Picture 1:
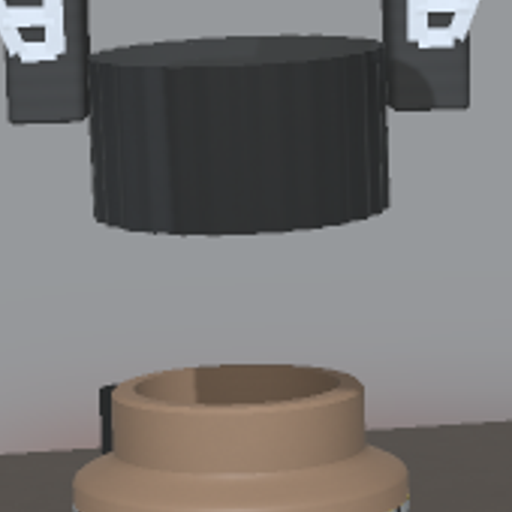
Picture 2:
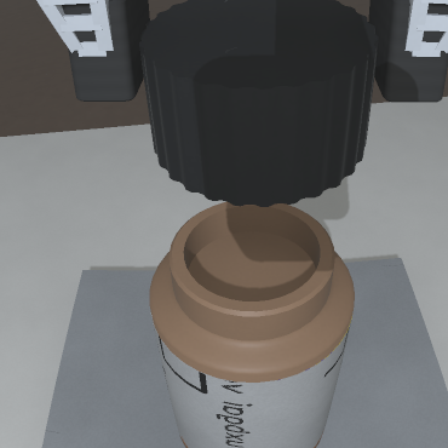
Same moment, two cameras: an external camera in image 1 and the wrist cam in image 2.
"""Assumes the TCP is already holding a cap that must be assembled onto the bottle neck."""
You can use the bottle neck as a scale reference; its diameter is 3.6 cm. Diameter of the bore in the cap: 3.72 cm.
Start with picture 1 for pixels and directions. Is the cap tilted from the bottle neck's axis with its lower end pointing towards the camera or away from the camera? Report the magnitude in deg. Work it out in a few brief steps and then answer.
If it were straight, the cap would be seen about 84° from end-on
It's seen about 81° from end-on
Its rear end leans 84 - 81 = 3° towards the camera, so its lower end points away from the camera
Final answer: 3 degrees away
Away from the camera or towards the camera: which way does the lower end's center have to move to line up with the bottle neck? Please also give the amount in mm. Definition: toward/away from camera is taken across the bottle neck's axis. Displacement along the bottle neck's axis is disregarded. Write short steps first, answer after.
Picture 1: lower end at (241, 209), bottle neck at (237, 385)
Picture 2: lower end at (259, 134), bottle neck at (252, 249)
Let g be the gap along the axis, d the offset away from picture 1's camera, and s the offset to the right in picture 1
s ≈ 1.5 mm
In picture 1 it looks 25.2 mm out along the axis: 0.98 g + 0.18 d = 25.2
In picture 2 it looks 23.0 mm out along the axis: 0.71 g + 0.71 d - 0.01 s = 23.0
Solving: g = 24.2 mm, d = 8.2 mm
Final answer: 8.2 mm towards
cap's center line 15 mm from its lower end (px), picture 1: (237, 106)
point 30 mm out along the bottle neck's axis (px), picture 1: (230, 174)
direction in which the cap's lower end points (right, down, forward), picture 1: [0.05, 0.98, 0.18]
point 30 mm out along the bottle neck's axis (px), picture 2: (251, 131)
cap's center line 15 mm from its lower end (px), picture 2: (259, 68)
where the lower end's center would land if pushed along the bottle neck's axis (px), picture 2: (259, 223)
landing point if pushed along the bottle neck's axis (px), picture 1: (246, 374)
